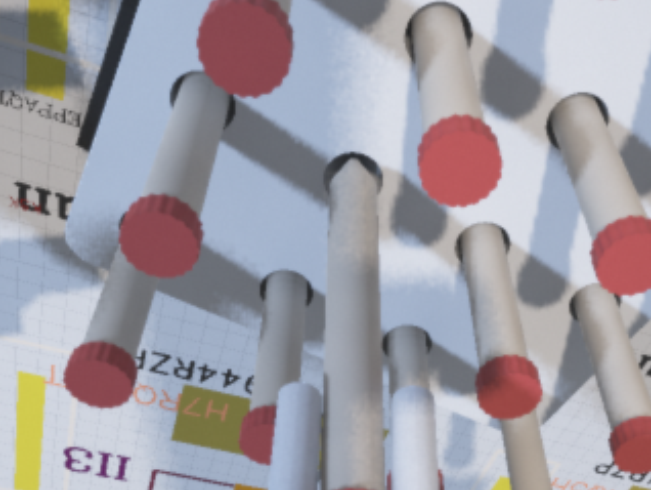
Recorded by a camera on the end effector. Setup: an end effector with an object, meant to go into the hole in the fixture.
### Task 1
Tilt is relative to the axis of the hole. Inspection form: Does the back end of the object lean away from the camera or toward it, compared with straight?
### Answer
The back end leans 7° away from the camera.

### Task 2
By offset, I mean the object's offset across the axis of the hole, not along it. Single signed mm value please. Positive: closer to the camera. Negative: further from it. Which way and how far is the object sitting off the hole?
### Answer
4

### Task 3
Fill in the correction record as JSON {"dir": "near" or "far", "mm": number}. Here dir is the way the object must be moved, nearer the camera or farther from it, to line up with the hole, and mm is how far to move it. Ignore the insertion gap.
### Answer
{"dir": "far", "mm": 4}
